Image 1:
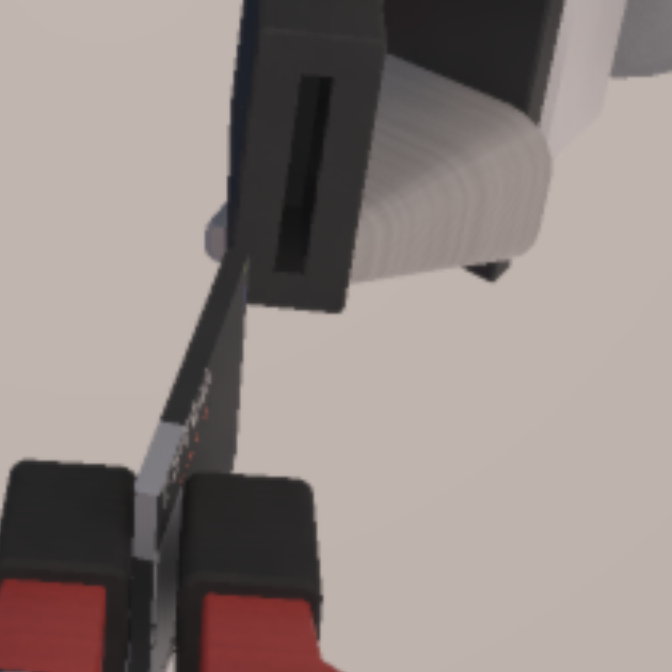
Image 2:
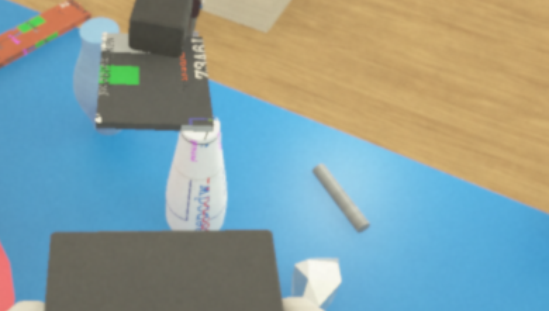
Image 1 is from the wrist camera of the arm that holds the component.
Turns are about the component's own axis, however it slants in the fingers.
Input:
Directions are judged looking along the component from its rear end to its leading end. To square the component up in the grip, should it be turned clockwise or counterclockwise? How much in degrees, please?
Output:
0 deg
